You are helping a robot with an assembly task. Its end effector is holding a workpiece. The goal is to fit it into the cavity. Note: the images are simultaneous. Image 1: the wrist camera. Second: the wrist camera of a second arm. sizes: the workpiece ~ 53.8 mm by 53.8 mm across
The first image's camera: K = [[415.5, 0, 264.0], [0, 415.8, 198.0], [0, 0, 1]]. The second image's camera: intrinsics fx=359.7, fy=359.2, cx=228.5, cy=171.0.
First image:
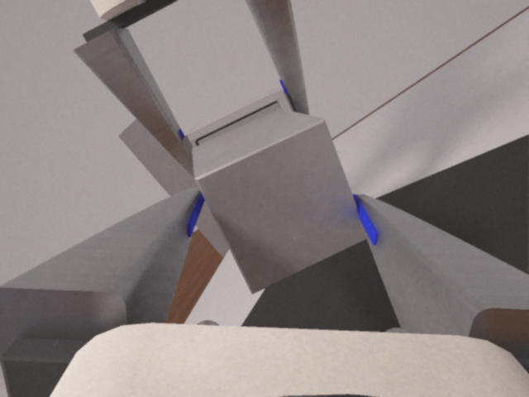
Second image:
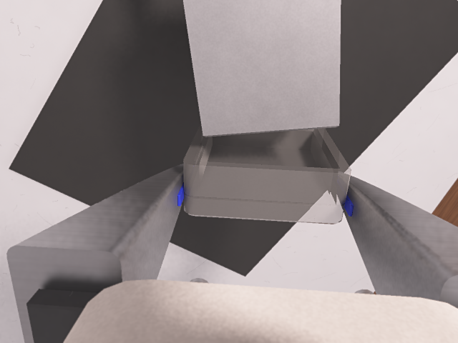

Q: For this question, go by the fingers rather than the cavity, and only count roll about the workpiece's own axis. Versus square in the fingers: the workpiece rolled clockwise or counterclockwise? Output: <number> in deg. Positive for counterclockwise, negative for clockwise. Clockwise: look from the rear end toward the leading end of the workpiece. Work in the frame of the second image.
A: +26.0
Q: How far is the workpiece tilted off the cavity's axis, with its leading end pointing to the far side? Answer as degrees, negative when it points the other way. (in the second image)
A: +1.1
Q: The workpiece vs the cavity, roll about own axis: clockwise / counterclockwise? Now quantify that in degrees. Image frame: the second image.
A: 2.4 deg clockwise
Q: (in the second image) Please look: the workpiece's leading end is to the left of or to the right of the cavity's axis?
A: Right
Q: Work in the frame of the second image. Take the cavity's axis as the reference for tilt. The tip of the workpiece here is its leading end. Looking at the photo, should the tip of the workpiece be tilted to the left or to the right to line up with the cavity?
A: To the left.
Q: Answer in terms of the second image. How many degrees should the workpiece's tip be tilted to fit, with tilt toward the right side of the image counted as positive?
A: -8.3°
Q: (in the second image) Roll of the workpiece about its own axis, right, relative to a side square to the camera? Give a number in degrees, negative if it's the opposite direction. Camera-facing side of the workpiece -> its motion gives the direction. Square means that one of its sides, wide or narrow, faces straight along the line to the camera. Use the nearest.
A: -1.0
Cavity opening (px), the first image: (256, 164)
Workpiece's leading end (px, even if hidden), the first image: (254, 171)
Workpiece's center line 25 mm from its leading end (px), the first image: (262, 180)
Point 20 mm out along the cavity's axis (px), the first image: (257, 172)
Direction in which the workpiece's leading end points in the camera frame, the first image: [-0.18, -0.25, 0.95]
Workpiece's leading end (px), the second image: (269, 114)
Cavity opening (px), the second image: (264, 141)
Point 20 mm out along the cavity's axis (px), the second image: (267, 99)
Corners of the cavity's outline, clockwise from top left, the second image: (212, 122), (313, 127), (334, 166), (199, 159)
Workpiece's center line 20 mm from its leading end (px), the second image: (266, 71)
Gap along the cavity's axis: 13.0 mm
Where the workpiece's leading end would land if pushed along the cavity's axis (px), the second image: (267, 141)
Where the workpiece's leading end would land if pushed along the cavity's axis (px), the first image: (254, 165)
